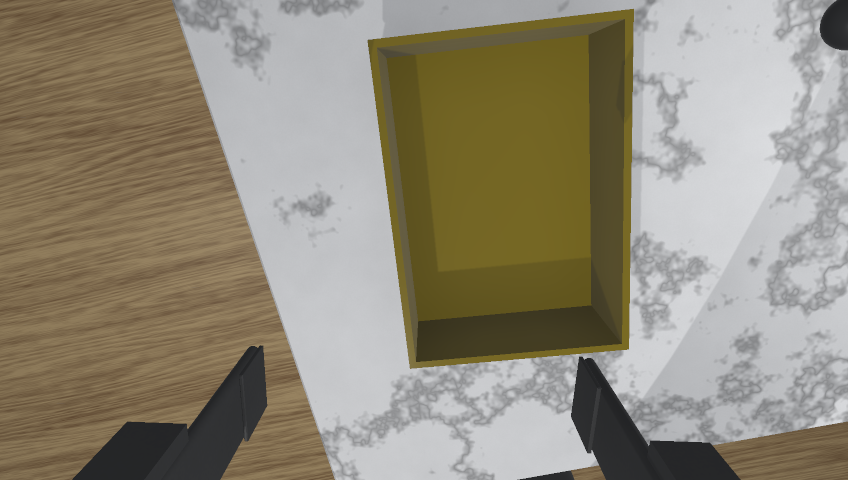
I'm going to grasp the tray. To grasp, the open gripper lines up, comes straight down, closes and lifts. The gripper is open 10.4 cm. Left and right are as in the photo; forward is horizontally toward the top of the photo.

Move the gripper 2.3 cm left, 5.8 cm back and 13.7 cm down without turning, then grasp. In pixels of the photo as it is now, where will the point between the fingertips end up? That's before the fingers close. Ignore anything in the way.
[388, 341]

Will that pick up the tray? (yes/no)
no
